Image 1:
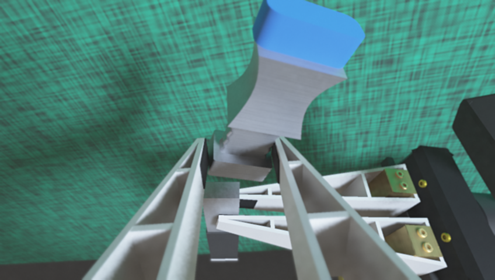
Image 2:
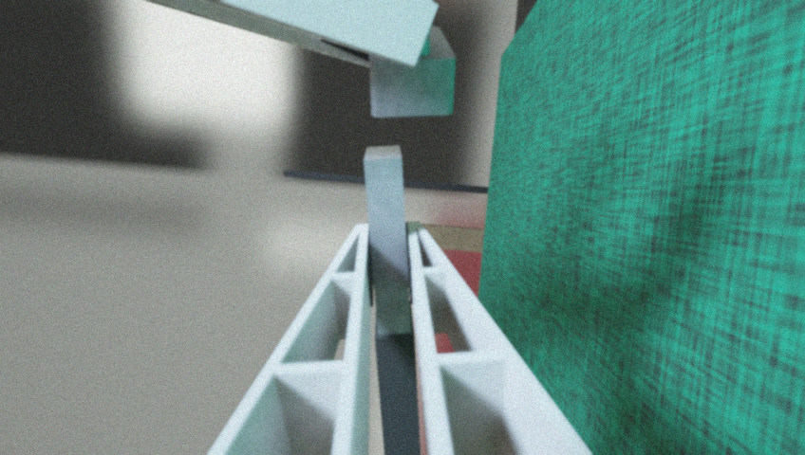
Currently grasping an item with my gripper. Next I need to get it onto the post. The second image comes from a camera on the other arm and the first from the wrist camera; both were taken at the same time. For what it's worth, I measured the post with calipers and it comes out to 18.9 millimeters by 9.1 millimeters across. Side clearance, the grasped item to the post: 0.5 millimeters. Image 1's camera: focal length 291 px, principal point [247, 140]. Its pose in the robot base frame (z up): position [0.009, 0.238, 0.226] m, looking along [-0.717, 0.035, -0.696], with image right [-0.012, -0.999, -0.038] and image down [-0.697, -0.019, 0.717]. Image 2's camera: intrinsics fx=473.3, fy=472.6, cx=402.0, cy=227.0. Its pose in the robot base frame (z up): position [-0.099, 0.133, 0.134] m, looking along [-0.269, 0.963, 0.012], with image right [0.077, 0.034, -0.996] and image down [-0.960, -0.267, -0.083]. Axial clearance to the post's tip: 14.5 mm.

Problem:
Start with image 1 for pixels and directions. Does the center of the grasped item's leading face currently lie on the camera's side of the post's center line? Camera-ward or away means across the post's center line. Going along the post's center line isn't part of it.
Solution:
No
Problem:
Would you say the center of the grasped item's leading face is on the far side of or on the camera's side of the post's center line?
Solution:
Far side
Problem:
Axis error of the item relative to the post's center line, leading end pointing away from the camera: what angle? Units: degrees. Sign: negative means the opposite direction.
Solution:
-2
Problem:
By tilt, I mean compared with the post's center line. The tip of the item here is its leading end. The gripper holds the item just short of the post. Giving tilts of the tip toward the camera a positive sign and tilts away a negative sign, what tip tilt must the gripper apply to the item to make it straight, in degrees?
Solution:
-2°
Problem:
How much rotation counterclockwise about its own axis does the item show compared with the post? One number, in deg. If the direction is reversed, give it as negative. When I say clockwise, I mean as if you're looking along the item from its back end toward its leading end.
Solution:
2
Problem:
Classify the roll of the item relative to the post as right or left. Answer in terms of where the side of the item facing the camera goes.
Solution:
Right
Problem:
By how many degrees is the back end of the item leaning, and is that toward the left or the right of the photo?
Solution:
17°, toward the right.
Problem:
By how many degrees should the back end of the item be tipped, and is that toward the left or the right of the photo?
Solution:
17°, toward the left.
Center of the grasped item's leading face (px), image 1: [235, 163]
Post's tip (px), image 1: [220, 189]
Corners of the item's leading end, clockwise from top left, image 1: [207, 144], [259, 152], [263, 182], [207, 175]
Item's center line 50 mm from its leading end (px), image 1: [277, 86]
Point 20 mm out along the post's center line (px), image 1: [219, 169]
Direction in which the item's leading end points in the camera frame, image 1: [-0.33, 0.60, 0.73]
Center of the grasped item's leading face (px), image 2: [407, 94]
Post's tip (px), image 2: [382, 152]
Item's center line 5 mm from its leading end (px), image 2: [407, 73]
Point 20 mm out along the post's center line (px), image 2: [377, 71]
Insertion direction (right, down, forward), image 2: [0.05, 0.94, 0.33]
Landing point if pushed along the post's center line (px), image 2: [410, 155]
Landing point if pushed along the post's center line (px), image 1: [234, 178]
